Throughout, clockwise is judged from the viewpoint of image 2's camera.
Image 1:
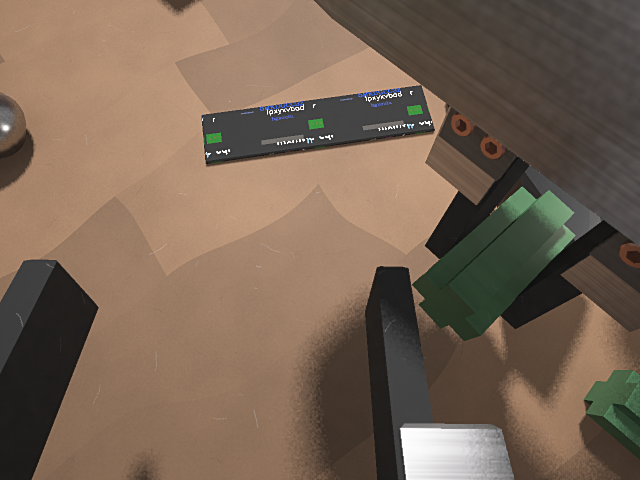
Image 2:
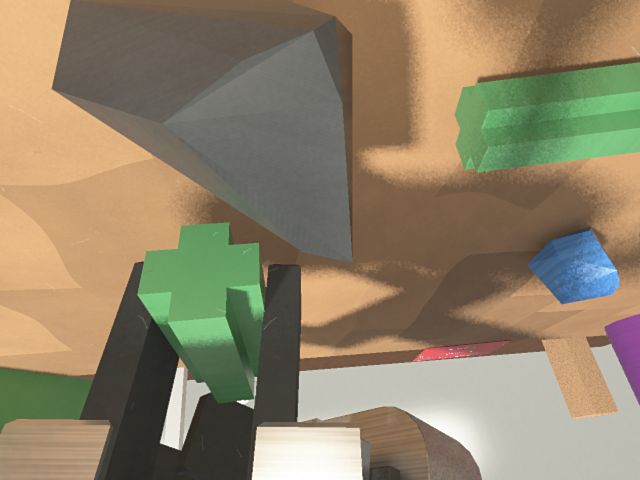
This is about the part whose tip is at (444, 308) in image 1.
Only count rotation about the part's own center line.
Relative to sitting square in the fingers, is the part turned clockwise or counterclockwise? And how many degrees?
Counterclockwise, 7°
